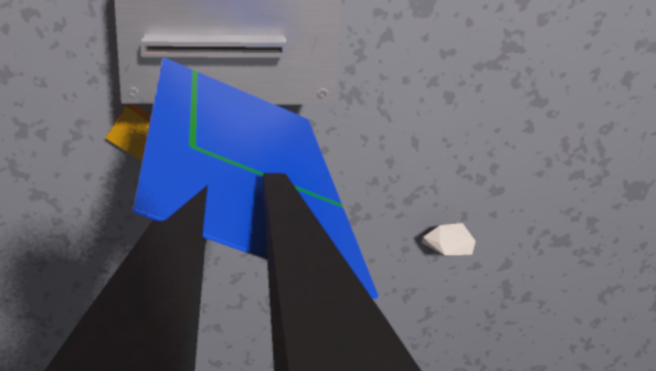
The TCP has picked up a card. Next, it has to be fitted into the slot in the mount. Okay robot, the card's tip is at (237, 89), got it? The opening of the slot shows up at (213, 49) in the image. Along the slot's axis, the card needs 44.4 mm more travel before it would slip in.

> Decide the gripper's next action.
Swing the card's back end 3 degrees left and 3 degrees towards the camera, pivoting on its tip. Twist it 25 degrees counterclockwise, as seen from its back end. Shift the card 9 mm left and 2 mm towards the camera. Then slide it straight in.

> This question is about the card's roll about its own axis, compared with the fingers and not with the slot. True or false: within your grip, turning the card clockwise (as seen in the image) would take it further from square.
True

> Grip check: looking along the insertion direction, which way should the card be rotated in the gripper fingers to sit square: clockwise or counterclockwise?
Counterclockwise
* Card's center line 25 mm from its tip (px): (242, 122)
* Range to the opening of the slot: 23.1 cm
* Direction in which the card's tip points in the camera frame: [-0.06, -0.41, 0.91]
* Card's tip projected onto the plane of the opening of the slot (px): (236, 54)
